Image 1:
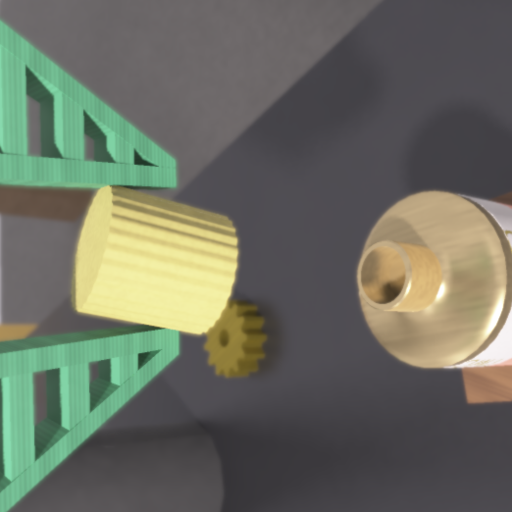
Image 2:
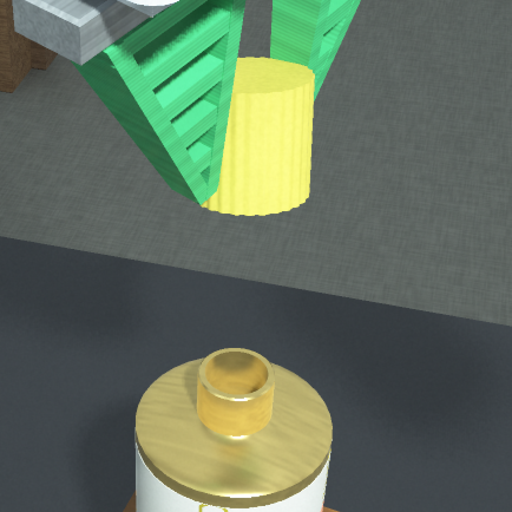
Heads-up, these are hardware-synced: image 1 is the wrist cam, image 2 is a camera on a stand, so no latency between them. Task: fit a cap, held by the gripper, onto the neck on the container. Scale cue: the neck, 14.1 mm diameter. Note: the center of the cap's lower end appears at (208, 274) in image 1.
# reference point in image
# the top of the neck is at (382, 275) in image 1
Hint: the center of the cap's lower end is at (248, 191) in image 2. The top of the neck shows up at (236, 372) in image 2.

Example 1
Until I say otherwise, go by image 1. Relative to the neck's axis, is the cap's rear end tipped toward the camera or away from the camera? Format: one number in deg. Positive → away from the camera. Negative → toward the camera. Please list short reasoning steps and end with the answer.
Leading end at (208, 274)
10 mm back along its center line: (149, 260)
If it were straight, that would be at (151, 270)
The difference has a component of 4.3 px away from the camera
At about 2.98 px/mm, that's 4.3 / 2.98 = 1.4 mm
Its rear end leans asin(1.4 / 10) = 8° that way, so its leading end points toward the camera
=> 8
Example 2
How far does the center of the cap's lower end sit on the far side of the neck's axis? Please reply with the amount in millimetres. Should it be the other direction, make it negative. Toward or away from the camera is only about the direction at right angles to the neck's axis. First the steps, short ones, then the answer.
Image 1: leading end at (208, 274), neck at (382, 275)
Image 2: leading end at (248, 191), neck at (236, 372)
Let g be the gap along the axis, d the offset away from image 1's camera, and s the offset downward in image 1
s ≈ 2.2 mm
In image 1 it looks 26.5 mm out along the axis: 0.66 g + 0.75 d - 0.01 s = 26.5
In image 2 it looks 0.1 mm across the axis (right is positive): -0.83 d - 0.55 s = 0.1
Solving: g = 42.0 mm, d = -1.6 mm
=> -1.6
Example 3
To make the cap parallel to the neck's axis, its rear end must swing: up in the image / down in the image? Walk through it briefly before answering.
Leading end at (208, 274)
10 mm back along its center line: (149, 260)
If it were straight, that would be at (151, 270)
The difference has a component of 9.8 px up in the image
At about 6.69 px/mm, that's 9.8 / 6.69 = 1.5 mm
Its rear end leans asin(1.5 / 10) = 9° that way, so its leading end points down in the image
=> Down
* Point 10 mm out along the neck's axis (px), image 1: (346, 272)
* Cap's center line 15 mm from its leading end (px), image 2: (250, 100)
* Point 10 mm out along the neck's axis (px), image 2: (239, 331)
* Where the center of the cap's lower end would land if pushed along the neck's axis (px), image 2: (236, 382)
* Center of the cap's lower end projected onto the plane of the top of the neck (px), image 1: (387, 286)
